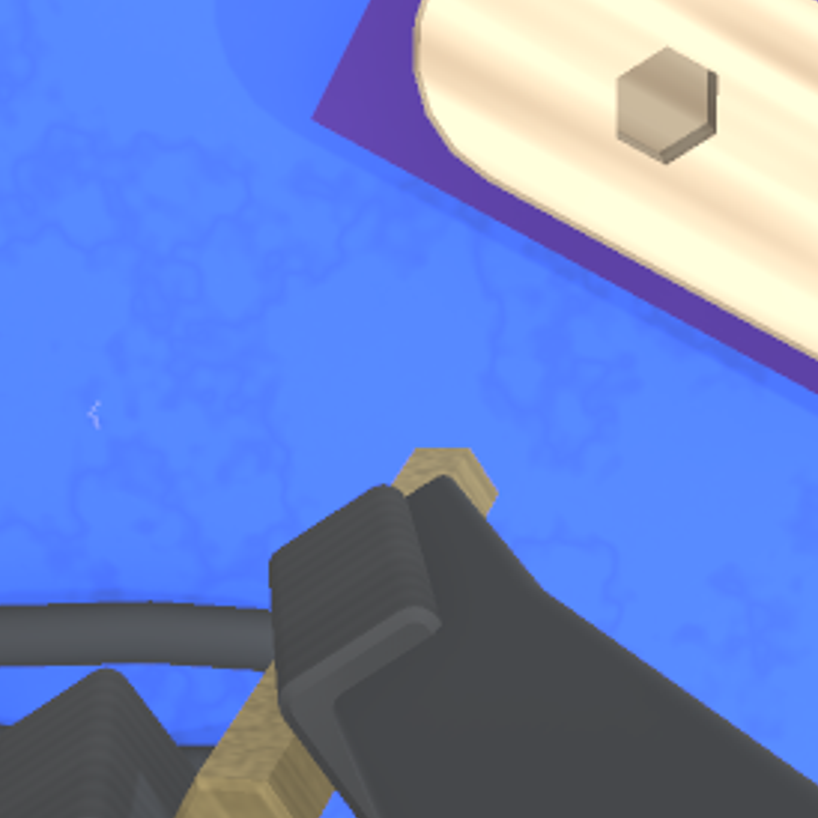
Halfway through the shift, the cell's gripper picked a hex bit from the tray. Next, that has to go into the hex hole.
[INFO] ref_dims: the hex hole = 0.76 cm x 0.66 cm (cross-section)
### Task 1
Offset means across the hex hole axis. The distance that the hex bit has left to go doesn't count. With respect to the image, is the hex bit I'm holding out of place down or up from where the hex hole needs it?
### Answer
down
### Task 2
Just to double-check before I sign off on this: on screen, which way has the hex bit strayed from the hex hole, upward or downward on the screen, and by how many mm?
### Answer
Downward, 22.0 mm
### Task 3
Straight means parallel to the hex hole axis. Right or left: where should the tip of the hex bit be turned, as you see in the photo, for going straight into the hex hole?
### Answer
left
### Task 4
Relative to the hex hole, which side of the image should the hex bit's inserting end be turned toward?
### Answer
Left
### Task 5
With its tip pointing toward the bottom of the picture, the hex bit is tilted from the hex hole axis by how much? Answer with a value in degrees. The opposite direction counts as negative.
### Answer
-8
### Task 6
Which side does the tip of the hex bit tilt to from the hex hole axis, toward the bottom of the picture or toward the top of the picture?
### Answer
up
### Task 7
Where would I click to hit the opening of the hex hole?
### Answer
(666, 106)
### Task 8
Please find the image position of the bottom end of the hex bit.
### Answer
(447, 489)
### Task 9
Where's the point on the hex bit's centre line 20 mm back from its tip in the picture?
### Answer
(367, 620)
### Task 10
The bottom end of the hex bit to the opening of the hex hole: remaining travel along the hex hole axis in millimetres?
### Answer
Can't tell exactly from nearly end-on: probably 12 to 29 mm. A look from the side would help.
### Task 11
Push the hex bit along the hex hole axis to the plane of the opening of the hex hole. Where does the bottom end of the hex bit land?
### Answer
(455, 428)
